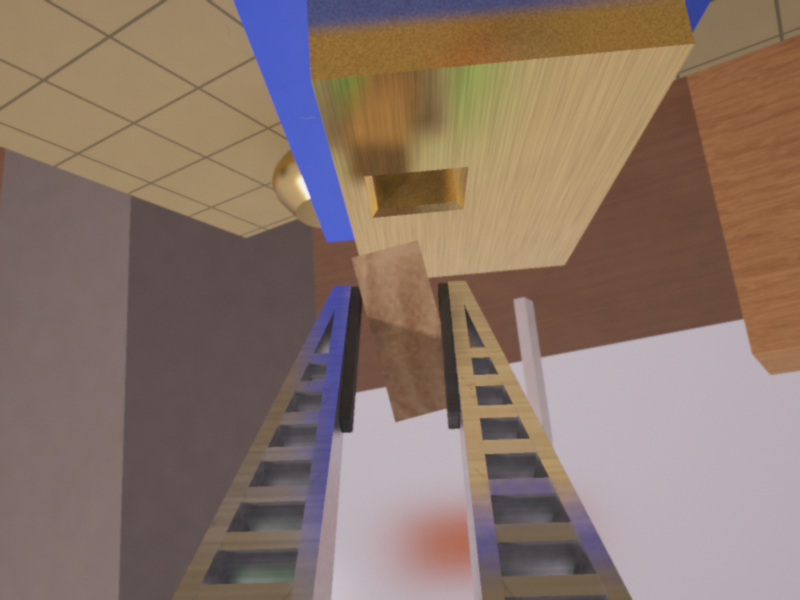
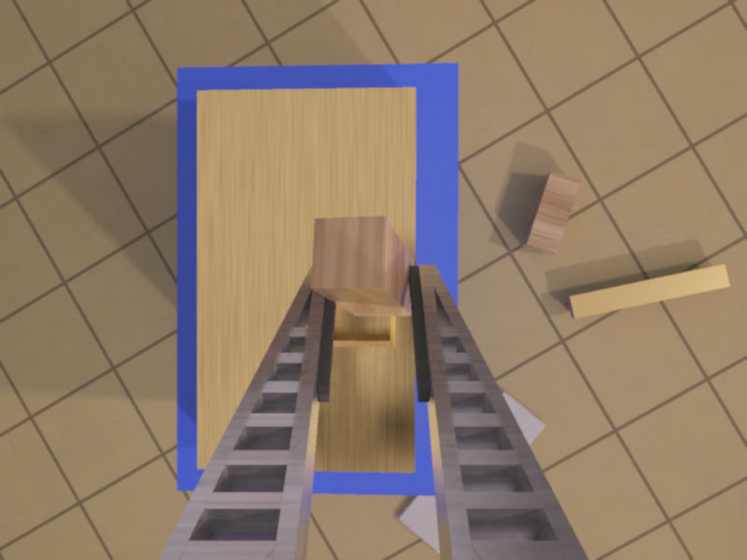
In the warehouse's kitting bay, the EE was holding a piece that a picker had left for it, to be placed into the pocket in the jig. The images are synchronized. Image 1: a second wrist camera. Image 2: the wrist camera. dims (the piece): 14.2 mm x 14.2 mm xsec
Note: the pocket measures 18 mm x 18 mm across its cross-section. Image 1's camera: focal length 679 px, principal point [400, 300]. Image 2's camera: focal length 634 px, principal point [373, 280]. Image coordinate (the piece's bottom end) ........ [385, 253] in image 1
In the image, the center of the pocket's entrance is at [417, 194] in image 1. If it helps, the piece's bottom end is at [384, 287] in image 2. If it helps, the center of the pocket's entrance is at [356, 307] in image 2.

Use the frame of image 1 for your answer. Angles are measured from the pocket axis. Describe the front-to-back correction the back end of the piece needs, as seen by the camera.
Leaning toward the camera
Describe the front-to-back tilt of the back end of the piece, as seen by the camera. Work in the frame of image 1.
Leaning away from the camera
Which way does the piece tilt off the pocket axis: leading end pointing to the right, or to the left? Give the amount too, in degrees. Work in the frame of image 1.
10° left
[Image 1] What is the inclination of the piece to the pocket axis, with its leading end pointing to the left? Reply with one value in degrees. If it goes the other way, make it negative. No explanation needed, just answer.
10
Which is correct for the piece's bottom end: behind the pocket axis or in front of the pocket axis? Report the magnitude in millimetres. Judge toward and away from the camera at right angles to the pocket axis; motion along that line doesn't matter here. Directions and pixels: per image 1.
5.5 mm behind
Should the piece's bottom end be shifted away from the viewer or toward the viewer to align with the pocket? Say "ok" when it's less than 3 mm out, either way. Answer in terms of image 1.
toward
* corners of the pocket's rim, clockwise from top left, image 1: [372, 179], [461, 170], [457, 207], [378, 214]
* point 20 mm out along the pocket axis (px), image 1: [426, 282]
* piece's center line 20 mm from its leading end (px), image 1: [409, 342]
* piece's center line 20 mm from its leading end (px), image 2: [365, 269]
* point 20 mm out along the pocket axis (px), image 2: [349, 311]
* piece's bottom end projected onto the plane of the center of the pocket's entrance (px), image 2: [386, 286]
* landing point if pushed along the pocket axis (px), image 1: [381, 208]
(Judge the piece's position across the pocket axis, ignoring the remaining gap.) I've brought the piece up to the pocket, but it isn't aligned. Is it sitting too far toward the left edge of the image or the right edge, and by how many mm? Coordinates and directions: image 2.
The right edge, 8.0 mm
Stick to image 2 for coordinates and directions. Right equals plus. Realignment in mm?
-8.0 mm
